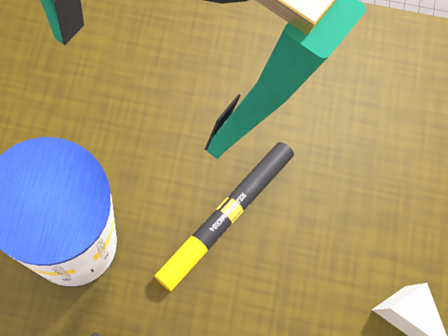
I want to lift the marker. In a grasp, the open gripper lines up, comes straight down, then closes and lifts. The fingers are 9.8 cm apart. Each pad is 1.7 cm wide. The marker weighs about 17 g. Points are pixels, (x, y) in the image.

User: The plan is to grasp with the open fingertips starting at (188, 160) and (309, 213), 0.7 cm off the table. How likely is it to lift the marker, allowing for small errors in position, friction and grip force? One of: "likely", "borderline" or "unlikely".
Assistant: borderline
